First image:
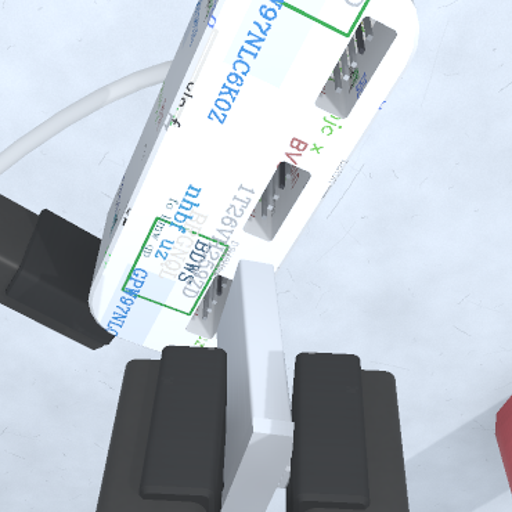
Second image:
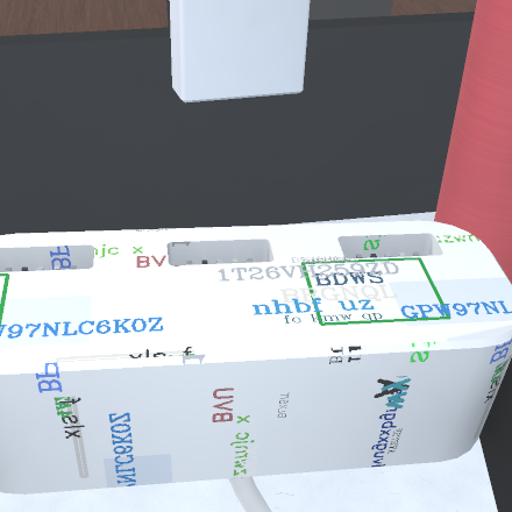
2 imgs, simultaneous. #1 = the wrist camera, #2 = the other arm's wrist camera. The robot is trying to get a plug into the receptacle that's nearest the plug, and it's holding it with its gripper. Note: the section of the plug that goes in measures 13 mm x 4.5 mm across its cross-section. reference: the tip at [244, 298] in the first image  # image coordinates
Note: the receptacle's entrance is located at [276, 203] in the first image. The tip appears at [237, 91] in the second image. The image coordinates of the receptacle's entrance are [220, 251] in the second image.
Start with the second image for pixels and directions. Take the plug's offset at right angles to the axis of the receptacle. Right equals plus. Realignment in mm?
-1 mm
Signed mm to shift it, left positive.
1 mm
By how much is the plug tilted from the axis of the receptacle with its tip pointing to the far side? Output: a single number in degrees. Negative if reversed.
-5
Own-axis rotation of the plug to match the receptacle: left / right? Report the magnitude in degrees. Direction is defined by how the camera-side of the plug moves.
11° left
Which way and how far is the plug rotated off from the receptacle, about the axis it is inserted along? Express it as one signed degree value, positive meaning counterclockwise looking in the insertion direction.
+11°
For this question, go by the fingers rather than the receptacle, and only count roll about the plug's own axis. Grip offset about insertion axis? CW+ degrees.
+13°
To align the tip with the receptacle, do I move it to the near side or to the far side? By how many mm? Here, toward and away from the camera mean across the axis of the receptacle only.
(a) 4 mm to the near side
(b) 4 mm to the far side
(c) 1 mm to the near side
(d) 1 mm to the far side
b
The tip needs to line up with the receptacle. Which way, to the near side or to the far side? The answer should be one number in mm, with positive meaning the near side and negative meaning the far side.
-4
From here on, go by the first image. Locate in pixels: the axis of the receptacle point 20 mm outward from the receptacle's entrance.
[276, 288]
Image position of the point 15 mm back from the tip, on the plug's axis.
[250, 383]
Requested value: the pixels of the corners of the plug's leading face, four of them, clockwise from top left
[239, 257], [274, 263], [248, 336], [215, 331]
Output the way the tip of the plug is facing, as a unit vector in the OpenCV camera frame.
[-0.07, -0.75, 0.66]
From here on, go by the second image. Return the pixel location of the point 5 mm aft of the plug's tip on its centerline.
[239, 41]
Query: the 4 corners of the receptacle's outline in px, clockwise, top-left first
[166, 242], [268, 238], [274, 261], [168, 265]
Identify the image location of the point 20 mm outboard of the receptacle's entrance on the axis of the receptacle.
[224, 105]
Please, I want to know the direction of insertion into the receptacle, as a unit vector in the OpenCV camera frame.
[-0.05, 0.73, 0.68]
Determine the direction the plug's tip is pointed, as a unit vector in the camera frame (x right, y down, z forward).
[-0.04, 0.78, 0.62]
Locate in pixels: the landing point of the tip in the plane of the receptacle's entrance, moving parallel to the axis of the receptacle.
[230, 271]
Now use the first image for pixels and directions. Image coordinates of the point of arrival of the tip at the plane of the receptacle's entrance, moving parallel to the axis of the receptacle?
[247, 196]
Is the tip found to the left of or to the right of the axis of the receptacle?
Left
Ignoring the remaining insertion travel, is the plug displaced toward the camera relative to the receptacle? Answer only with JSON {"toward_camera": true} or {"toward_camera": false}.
{"toward_camera": true}
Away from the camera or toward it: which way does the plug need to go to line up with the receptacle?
away
